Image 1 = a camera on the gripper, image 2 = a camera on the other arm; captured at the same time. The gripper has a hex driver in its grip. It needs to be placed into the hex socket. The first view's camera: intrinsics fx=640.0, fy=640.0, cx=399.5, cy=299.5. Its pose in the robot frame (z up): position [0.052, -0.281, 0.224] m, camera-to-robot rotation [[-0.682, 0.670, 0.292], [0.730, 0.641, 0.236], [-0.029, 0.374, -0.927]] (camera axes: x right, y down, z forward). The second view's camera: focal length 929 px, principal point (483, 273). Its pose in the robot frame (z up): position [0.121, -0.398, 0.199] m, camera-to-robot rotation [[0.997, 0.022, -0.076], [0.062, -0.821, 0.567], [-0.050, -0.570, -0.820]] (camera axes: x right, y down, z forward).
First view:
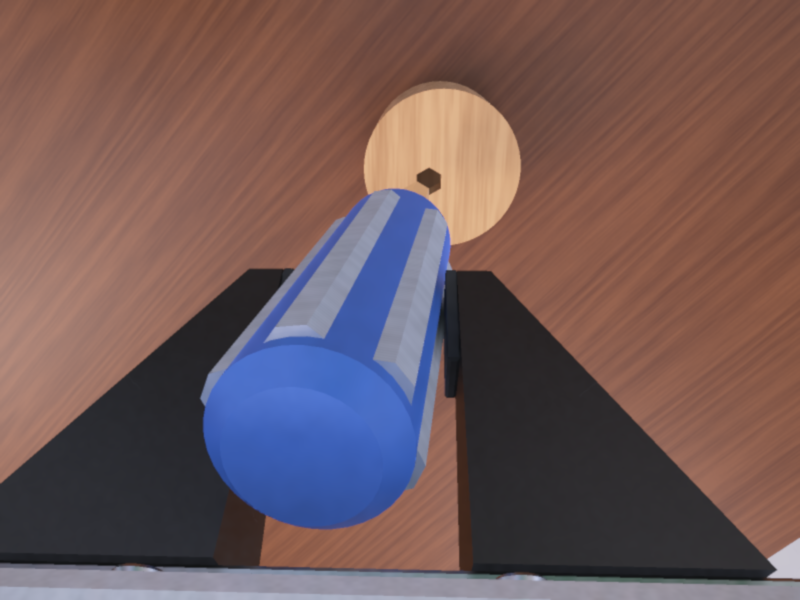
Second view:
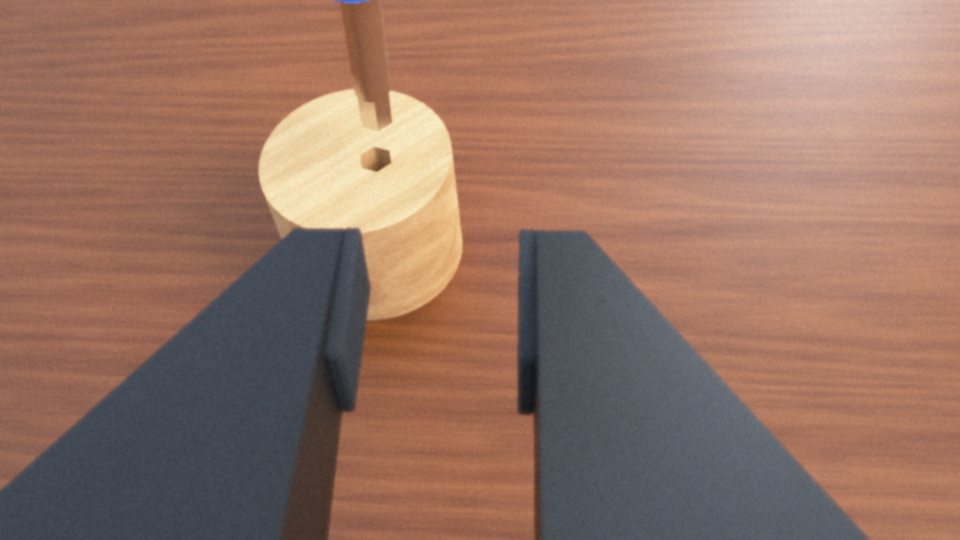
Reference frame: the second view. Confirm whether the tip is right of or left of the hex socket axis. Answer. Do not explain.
right
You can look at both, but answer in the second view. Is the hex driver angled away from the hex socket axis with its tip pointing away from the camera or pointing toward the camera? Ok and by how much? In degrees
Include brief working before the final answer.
If it were straight, the hex driver would be seen about 45° from end-on
It's seen about 41° from end-on
Its tail end leans 45 - 41 = 4° toward the camera, so its tip points away from the camera
Final answer: away, 4 degrees
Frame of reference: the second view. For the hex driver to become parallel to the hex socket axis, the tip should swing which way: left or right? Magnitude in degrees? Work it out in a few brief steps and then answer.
Tip at (376, 119)
20 mm back along its center line: (367, 54)
If it were straight, that would be at (362, 49)
The difference has a component of 4.3 px right
At about 4.96 px/mm, that's 4.3 / 4.96 = 0.9 mm
Its tail end leans asin(0.9 / 20) = 3° that way, so its tip points left
Final answer: right, 3 degrees
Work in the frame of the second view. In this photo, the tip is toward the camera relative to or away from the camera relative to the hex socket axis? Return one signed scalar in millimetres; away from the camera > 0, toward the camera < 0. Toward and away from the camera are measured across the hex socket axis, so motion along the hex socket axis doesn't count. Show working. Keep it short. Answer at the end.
Tip at (376, 119), hex socket at (375, 159)
Gap along the axis ≈ 15.6 mm
Pushed straight in, it lands at (386, 166)
Its miss has a component of 9.1 px toward the camera
Scale that way ≈ 3.17 px/mm
Offset = 9.1 / 3.17 = 2.9 mm
Final answer: -2.9
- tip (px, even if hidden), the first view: (416, 195)
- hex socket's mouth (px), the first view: (428, 181)
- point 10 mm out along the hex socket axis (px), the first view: (429, 188)
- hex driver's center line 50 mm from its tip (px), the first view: (392, 250)
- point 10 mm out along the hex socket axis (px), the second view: (369, 129)
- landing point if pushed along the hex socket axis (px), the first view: (416, 183)
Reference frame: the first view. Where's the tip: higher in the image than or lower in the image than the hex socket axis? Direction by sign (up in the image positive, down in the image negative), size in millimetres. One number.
-0.5
